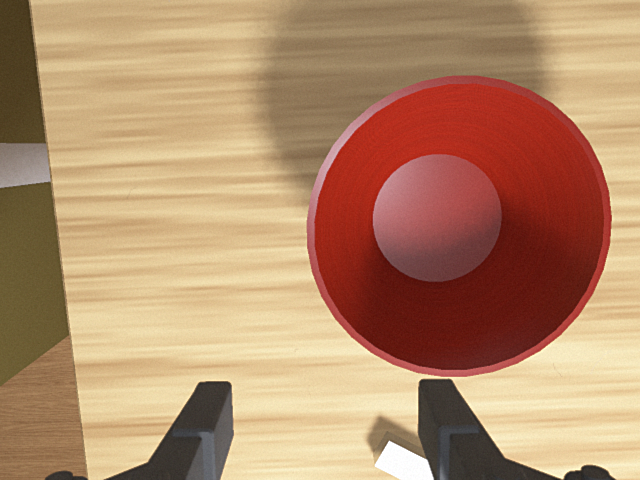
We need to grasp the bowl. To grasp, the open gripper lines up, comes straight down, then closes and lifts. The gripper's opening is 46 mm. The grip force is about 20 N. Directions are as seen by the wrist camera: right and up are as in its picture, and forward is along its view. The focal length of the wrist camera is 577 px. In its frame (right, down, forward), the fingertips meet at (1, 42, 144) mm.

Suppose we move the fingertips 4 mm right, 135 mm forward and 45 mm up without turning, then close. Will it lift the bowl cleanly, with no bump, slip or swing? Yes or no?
No
